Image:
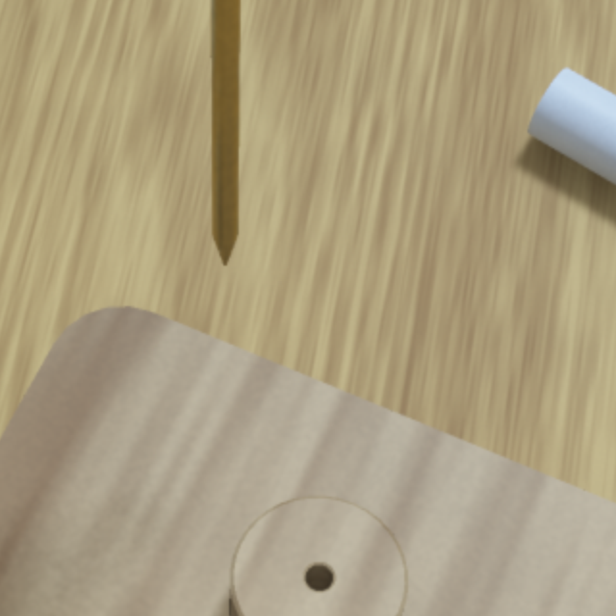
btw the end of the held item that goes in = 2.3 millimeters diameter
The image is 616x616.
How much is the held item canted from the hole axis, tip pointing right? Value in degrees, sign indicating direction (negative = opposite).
1

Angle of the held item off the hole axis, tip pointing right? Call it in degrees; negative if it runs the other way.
1

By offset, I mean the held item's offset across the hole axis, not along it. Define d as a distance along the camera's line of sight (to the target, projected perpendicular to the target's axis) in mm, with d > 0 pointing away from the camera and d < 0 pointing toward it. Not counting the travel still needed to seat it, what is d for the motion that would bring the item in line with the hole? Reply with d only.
-23.9

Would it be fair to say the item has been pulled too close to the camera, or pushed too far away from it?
pushed

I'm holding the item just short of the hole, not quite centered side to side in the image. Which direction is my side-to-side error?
Leftward.

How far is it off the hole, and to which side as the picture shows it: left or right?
10.6 mm to the left

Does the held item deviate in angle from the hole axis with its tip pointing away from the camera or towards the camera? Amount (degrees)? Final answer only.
19° towards

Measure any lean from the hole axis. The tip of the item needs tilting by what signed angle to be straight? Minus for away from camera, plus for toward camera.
-19°

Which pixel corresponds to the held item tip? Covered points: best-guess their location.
(225, 264)

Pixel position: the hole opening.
(319, 577)

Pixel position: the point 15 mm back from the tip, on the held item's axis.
(225, 127)

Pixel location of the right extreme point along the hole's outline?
(333, 578)

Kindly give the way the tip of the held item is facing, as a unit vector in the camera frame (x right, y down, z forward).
[0.00, 0.66, 0.75]

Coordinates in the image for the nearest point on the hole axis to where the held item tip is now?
(329, 515)

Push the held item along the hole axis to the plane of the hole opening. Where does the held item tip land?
(225, 345)

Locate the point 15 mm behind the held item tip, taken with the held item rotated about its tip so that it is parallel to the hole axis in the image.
(225, 172)
